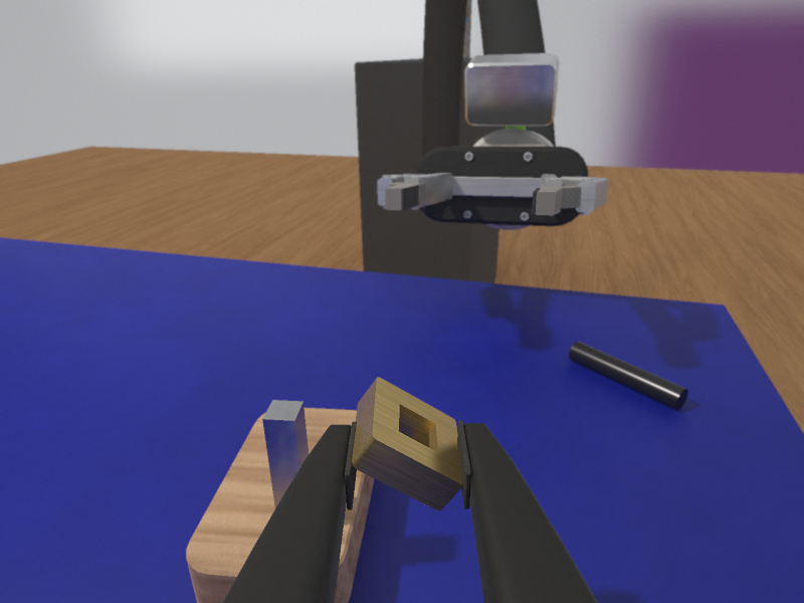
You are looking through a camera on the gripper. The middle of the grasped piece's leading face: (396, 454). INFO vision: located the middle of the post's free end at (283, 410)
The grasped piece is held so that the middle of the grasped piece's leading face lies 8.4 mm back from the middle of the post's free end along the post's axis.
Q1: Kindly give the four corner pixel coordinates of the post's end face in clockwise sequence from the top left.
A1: (272, 399), (303, 401), (294, 420), (262, 419)
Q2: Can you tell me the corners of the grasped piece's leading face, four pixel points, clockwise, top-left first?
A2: (357, 401), (435, 443), (441, 513), (348, 466)
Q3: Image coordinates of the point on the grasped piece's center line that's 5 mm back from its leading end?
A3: (408, 439)
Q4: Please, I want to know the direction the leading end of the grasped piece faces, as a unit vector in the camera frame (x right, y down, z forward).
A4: [-0.55, 0.77, 0.33]
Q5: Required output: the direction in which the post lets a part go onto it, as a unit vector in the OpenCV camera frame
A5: [0.01, 0.91, 0.41]
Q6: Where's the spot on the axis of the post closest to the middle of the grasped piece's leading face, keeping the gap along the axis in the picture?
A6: (280, 384)
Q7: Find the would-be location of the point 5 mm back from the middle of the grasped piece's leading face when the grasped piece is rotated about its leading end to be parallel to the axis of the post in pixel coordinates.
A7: (396, 436)
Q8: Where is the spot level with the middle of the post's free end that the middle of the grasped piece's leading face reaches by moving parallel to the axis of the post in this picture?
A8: (397, 483)
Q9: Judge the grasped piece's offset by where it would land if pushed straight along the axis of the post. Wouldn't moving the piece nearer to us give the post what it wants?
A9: No
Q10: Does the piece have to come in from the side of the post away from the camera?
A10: No
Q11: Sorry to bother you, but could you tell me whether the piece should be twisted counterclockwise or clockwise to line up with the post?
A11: Clockwise
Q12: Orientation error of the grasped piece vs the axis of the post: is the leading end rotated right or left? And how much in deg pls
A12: Left, 33.7°
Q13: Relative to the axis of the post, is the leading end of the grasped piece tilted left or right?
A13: Left
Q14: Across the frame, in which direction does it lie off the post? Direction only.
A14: right
